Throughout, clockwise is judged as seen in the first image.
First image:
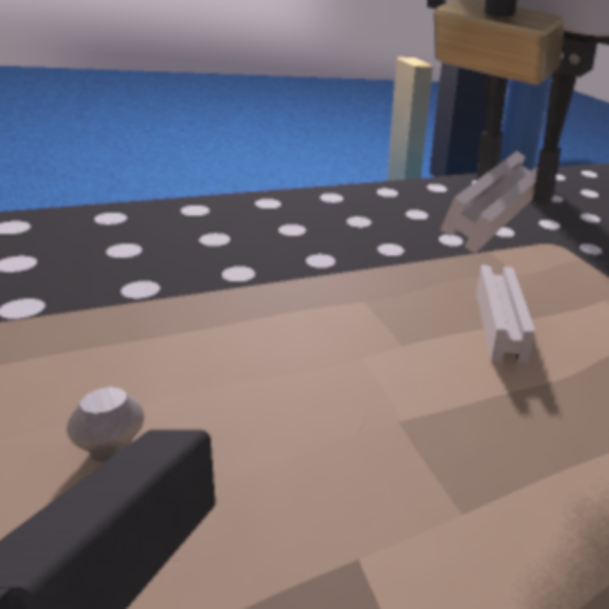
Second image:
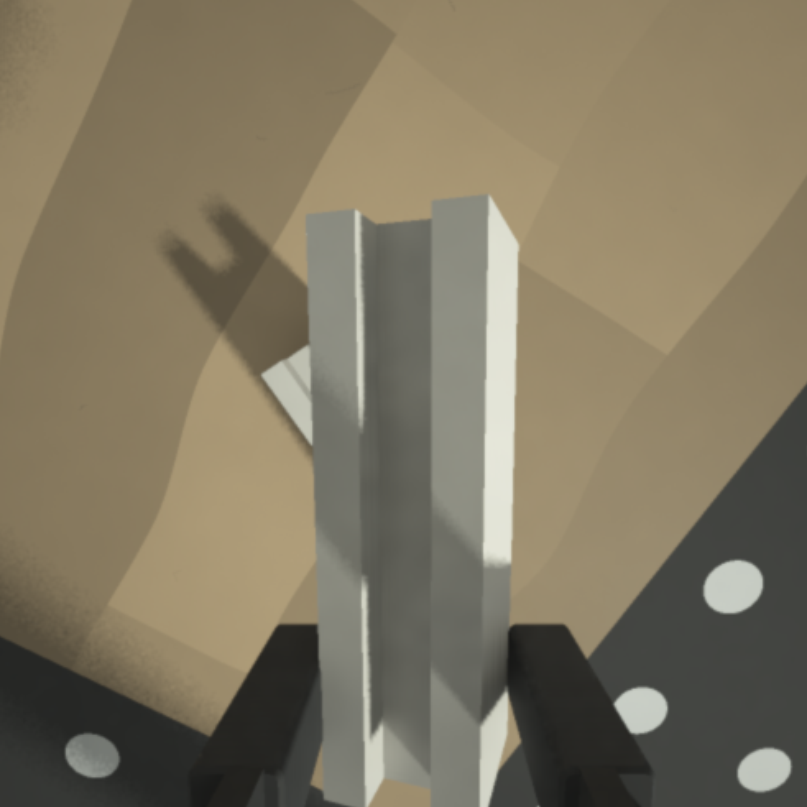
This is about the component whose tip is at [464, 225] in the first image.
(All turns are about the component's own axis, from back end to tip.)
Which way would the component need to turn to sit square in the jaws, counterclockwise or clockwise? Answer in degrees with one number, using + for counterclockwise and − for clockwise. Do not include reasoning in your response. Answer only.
18
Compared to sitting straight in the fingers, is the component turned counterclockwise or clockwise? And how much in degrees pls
clockwise, 18°
